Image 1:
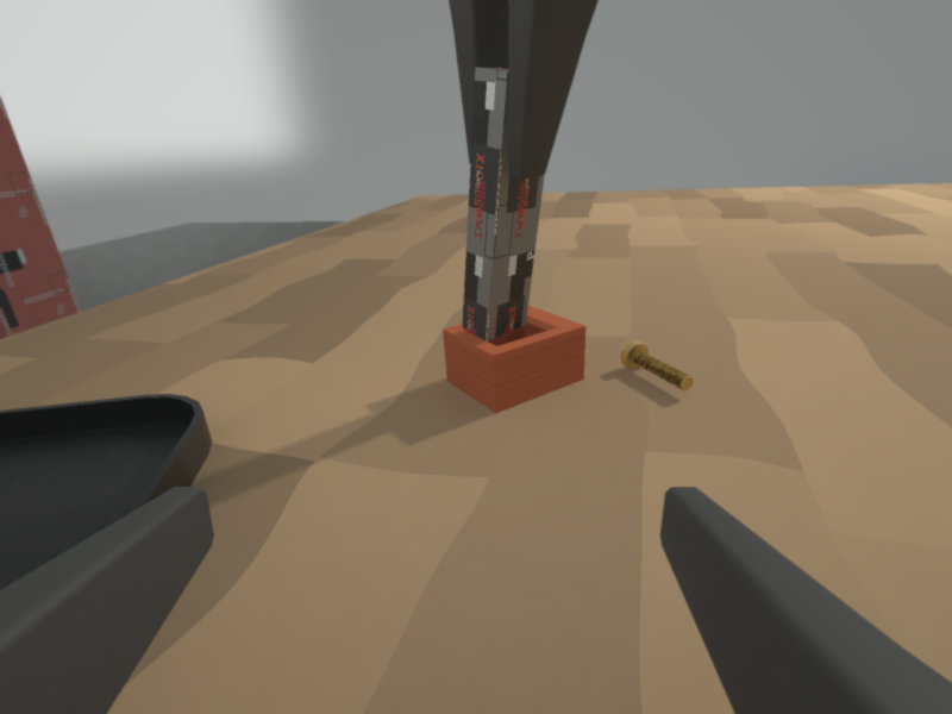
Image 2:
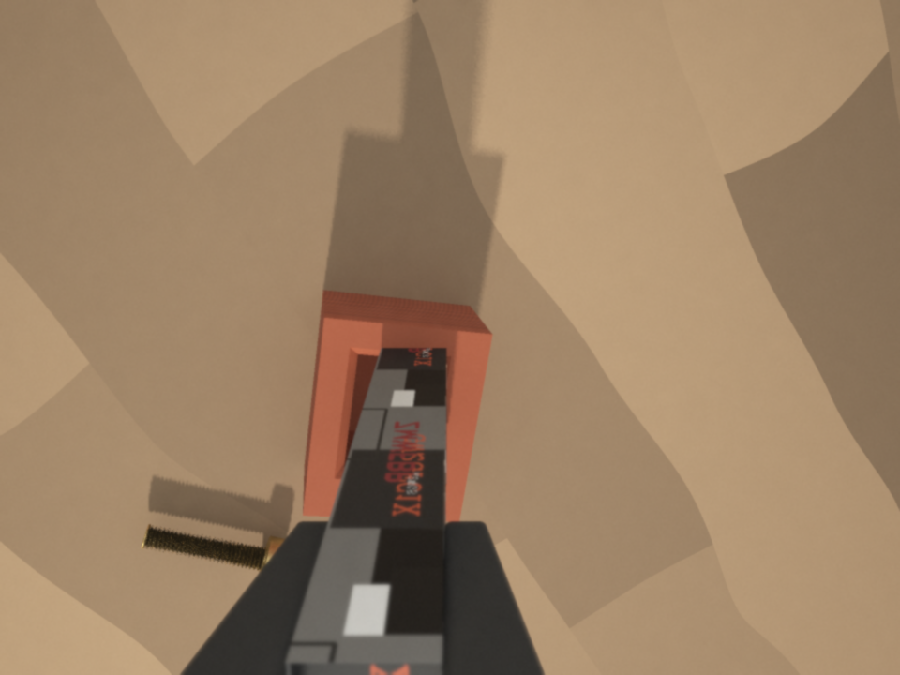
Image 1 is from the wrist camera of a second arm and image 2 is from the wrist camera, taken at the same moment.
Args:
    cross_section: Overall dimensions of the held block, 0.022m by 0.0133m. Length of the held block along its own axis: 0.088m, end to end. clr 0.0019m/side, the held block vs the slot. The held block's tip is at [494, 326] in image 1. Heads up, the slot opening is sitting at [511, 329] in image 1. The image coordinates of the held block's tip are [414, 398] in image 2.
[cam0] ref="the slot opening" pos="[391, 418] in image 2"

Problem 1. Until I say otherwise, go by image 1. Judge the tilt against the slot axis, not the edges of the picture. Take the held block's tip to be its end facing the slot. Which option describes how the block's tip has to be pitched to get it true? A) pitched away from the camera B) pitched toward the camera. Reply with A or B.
B
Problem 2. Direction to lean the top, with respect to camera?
Away from the camera.
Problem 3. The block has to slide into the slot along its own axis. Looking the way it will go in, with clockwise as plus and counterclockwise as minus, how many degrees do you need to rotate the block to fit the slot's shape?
+9°
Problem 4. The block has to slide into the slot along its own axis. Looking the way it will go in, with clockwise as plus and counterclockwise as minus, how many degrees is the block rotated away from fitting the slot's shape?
-9°
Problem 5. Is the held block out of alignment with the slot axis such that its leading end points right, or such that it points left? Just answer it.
left
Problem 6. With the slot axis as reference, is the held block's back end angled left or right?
right
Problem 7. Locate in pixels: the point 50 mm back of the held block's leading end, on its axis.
[505, 197]
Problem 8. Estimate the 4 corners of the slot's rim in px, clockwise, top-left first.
[472, 331], [523, 316], [551, 327], [498, 343]
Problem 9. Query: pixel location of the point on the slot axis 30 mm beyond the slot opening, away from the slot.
[509, 252]
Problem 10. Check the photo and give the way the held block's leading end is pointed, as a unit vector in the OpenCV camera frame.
[-0.06, 0.85, 0.52]
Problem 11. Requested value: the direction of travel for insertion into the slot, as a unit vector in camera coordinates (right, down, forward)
[0.05, 0.92, 0.39]
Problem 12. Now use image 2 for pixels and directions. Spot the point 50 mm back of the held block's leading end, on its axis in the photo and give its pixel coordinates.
[397, 530]
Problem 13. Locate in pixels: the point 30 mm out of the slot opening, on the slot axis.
[409, 489]
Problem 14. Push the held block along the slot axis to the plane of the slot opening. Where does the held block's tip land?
[413, 395]
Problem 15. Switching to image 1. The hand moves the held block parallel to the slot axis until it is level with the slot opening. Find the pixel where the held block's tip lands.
[494, 329]
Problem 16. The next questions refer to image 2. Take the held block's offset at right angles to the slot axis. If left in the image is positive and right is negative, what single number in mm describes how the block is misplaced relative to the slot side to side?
-6 mm
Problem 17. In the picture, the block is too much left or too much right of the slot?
Too much right
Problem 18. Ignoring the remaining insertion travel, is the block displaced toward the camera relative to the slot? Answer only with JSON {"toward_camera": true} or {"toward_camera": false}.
{"toward_camera": true}
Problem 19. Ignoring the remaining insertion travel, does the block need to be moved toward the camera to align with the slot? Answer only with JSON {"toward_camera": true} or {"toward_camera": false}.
{"toward_camera": false}
